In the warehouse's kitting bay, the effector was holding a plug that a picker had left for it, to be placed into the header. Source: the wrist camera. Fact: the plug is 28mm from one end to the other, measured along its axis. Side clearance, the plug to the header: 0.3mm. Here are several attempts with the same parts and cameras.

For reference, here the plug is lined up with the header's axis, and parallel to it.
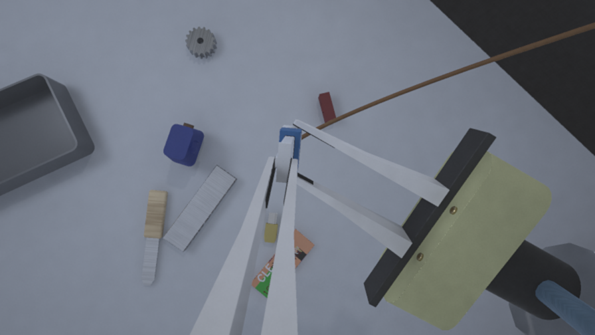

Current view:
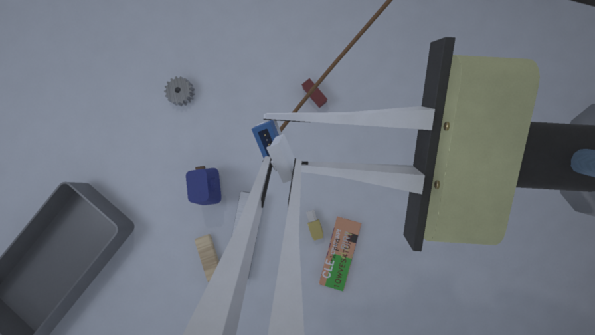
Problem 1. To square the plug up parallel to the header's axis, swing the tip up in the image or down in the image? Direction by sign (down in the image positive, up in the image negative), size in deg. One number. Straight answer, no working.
2

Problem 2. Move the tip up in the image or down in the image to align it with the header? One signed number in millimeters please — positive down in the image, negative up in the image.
-1.6

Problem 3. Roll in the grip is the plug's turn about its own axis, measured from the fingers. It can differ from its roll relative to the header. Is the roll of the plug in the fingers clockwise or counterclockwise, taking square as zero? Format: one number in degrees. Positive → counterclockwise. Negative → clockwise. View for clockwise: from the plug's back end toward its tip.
28

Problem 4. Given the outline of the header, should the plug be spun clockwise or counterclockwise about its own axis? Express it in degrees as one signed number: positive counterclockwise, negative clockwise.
-2

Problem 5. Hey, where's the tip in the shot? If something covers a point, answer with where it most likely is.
(285, 149)

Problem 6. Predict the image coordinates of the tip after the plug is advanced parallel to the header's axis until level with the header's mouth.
(286, 148)

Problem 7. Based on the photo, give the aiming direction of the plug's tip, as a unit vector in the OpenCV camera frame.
[0.04, -0.29, 0.96]

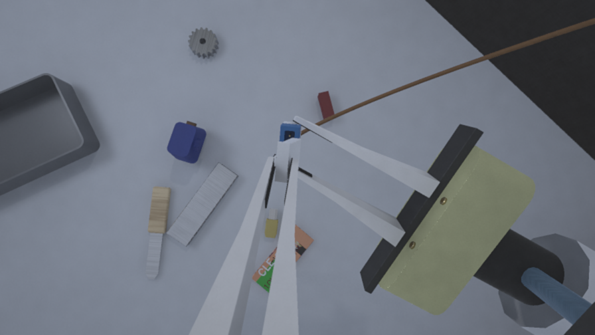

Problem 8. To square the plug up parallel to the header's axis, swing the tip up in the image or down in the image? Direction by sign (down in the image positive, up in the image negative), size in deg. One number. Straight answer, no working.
-3

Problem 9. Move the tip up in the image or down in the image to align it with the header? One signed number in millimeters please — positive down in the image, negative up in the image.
-2.1

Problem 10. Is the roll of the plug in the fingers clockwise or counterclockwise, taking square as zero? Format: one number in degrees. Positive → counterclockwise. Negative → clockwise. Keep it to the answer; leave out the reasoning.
0

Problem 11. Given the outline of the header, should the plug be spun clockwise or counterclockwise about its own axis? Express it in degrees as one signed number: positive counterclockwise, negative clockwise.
0

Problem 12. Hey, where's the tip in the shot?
(295, 154)

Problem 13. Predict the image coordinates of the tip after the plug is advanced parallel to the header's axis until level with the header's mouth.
(296, 149)

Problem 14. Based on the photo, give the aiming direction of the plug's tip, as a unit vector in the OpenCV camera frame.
[0.20, -0.18, 0.96]

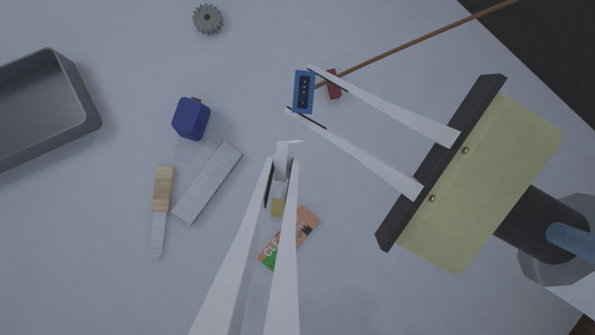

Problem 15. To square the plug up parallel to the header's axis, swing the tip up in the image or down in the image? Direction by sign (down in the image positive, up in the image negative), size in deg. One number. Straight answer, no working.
-6

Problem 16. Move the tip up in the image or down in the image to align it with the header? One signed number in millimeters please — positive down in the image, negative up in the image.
-34.9

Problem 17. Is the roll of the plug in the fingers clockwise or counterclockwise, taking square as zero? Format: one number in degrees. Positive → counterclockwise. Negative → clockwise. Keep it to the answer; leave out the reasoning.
-1

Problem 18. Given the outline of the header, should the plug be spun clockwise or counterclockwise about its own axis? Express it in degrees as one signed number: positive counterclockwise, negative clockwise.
0

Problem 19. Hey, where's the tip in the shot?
(299, 156)

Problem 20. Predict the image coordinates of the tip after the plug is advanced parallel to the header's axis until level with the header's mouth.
(300, 151)

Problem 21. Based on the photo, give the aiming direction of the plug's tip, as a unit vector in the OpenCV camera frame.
[0.31, -0.13, 0.94]

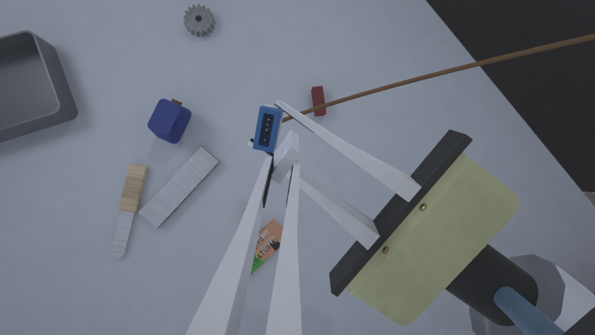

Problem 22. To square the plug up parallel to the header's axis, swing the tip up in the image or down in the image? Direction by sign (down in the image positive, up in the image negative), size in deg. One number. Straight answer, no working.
12

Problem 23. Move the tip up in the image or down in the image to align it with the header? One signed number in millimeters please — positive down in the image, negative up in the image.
-7.9

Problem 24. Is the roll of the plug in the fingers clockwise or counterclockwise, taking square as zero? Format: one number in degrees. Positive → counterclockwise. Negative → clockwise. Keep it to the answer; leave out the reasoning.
-28

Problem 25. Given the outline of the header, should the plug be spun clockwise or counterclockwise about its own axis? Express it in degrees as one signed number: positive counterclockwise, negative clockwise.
21

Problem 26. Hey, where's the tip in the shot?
(286, 144)

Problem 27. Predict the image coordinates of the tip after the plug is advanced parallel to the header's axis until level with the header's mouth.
(286, 144)

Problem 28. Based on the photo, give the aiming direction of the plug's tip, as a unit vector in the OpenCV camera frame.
[-0.03, -0.43, 0.90]

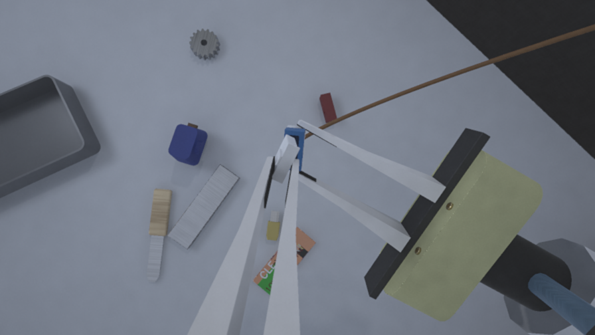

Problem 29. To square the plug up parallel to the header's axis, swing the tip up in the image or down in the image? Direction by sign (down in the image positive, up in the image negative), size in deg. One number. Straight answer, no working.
3

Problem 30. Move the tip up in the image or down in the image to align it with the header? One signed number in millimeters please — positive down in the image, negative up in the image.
2.2

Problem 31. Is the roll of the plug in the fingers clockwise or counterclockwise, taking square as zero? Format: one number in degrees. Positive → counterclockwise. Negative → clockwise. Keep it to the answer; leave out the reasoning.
-22

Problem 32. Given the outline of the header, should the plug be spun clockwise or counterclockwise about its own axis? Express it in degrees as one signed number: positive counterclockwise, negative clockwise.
22

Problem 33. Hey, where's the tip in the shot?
(283, 150)

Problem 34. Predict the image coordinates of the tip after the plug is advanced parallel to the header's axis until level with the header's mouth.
(285, 147)

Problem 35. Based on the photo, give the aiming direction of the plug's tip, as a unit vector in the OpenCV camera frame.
[-0.09, -0.28, 0.96]

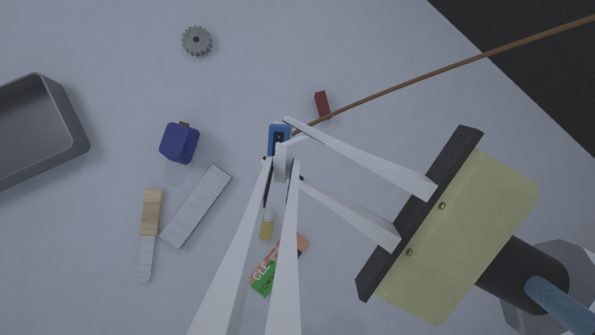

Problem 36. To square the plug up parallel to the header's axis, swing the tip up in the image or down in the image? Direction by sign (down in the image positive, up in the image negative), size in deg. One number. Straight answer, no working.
2

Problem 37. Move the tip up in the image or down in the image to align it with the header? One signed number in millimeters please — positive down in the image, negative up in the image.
-1.5

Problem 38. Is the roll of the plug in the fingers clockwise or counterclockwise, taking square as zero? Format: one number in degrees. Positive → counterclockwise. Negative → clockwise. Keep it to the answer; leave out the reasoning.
1

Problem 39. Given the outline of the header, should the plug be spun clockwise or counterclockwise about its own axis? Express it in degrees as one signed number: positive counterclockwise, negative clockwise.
0

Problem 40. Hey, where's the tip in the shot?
(303, 151)

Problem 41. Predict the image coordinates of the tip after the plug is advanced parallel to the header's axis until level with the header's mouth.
(304, 150)

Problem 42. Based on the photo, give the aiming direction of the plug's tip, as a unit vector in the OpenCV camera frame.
[0.41, -0.25, 0.88]

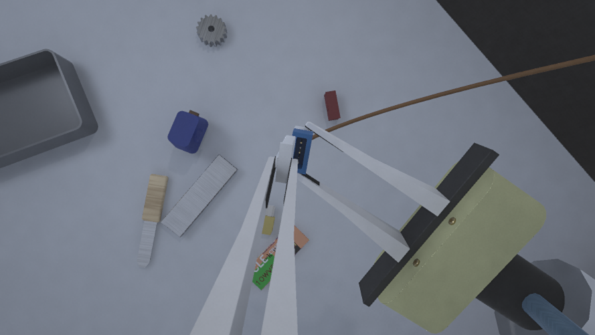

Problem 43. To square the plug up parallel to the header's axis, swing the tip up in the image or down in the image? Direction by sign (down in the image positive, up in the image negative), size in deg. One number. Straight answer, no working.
0

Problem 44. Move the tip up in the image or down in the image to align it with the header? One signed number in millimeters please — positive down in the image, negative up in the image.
2.4

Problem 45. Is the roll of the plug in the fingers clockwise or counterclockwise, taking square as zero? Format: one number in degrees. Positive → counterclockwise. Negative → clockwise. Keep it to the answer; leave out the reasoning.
-4

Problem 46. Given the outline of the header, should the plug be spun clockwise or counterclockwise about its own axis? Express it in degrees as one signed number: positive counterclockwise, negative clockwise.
-1

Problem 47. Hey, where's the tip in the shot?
(288, 151)

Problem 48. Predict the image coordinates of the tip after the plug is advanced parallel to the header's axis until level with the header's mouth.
(289, 149)

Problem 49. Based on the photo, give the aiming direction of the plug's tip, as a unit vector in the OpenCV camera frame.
[0.05, -0.26, 0.97]
